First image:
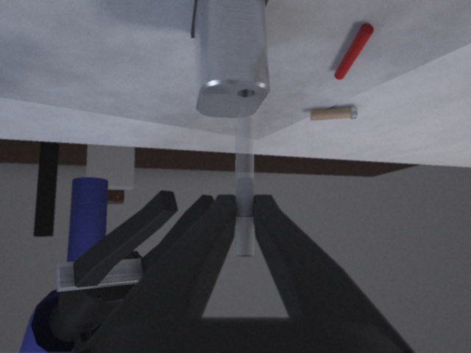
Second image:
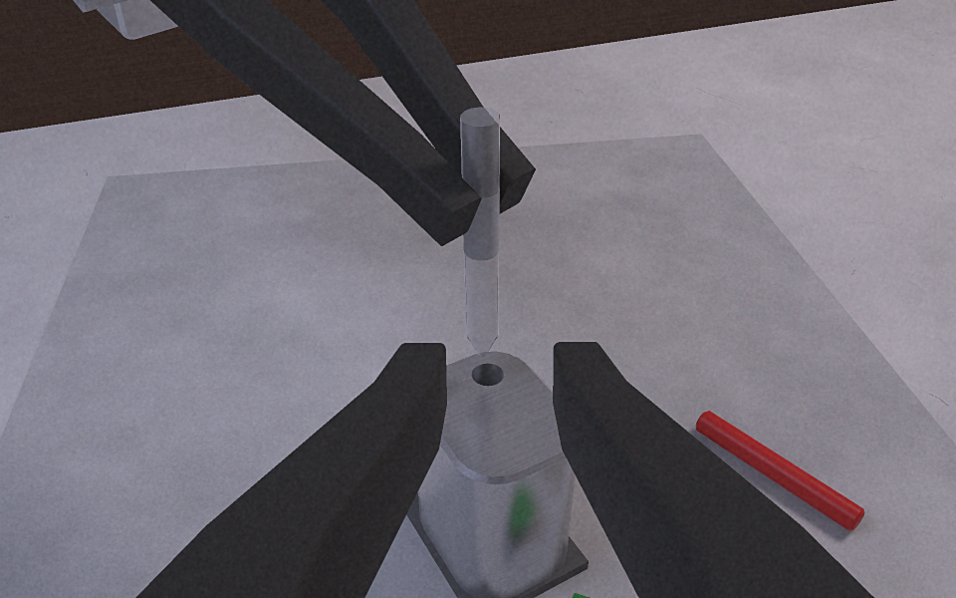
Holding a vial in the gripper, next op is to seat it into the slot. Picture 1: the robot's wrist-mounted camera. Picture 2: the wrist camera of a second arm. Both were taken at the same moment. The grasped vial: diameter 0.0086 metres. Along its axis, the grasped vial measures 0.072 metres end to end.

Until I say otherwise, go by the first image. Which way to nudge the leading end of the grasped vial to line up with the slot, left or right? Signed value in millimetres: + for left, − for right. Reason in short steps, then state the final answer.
Tip at [244, 107], slot at [246, 93]
Gap along the axis ≈ 7.8 mm
Pushed straight in, it lands at [243, 92]
Its miss has a component of 2.3 px left
Scale that way ≈ 1.99 px/mm
Offset = 2.3 / 1.99 = 1.2 mm
Answer: -1.2
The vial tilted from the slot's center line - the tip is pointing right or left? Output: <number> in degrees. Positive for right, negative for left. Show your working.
Tip at [244, 107]
50 mm back along its center line: [244, 208]
If it were straight, that would be at [249, 207]
The difference has a component of 4.8 px left
At about 2.13 px/mm, that's 4.8 / 2.13 = 2.3 mm
Its tail end leans asin(2.3 / 50) = 3° that way, so its tip points right
Answer: 3
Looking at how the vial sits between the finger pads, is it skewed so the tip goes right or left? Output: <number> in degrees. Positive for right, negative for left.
0
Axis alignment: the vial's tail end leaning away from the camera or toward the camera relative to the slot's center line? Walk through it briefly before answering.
If it were straight, the vial would be seen about 67° from end-on
It's seen about 69° from end-on
Its tail end leans 69 - 67 = 2° away from the camera, so its tip points toward the camera
Answer: away
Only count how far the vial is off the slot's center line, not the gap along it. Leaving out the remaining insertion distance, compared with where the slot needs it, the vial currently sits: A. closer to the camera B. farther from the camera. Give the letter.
A
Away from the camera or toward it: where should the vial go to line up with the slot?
Away from it
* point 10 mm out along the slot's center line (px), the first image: [247, 112]
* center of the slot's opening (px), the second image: [487, 374]
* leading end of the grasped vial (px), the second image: [482, 354]
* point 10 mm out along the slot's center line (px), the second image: [488, 347]
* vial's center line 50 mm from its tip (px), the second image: [481, 201]
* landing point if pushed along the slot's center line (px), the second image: [482, 374]
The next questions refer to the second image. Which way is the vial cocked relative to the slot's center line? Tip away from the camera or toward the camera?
away
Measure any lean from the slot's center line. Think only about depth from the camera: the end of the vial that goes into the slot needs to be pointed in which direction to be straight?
Toward the camera
